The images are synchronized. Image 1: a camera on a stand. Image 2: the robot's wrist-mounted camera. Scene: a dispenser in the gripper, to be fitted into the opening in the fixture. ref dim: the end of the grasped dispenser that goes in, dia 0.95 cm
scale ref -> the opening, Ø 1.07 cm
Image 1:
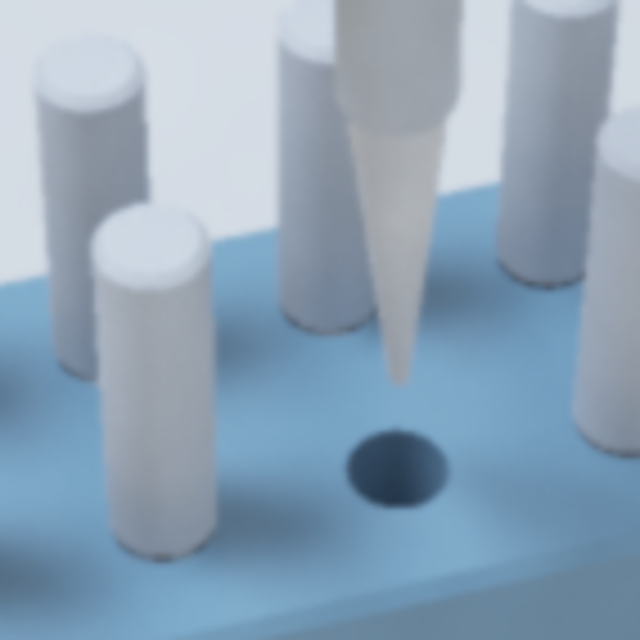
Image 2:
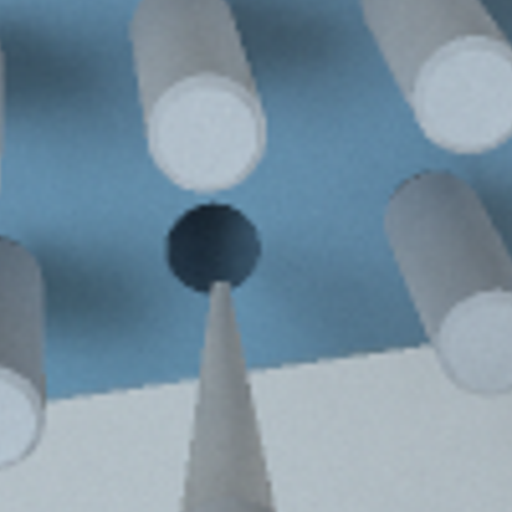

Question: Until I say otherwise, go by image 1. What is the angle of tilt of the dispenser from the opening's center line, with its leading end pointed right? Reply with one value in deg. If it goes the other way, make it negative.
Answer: 1
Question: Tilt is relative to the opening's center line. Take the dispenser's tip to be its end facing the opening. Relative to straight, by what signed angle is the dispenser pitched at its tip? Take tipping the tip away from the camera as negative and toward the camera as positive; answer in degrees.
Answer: -10°
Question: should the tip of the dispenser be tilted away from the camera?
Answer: no
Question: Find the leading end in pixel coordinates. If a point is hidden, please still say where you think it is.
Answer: (399, 377)
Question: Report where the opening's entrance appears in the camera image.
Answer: (397, 469)
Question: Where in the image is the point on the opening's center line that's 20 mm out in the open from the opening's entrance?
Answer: (402, 334)
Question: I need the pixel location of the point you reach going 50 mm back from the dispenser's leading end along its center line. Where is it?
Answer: (398, 67)
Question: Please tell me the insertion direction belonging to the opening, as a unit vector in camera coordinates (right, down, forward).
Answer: [0.02, 0.73, 0.68]
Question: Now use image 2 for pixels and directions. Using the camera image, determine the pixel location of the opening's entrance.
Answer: (213, 249)
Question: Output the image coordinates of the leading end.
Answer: (220, 288)
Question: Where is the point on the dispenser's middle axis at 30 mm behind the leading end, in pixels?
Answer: (226, 442)
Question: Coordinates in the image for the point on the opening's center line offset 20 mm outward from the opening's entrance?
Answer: (226, 312)
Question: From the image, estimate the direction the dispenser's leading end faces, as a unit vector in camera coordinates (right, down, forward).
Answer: [-0.04, -0.61, 0.79]
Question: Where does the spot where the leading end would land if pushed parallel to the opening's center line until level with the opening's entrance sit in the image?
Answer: (212, 246)
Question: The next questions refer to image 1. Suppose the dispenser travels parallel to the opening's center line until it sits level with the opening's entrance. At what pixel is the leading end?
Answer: (395, 467)
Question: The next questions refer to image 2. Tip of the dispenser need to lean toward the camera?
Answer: No
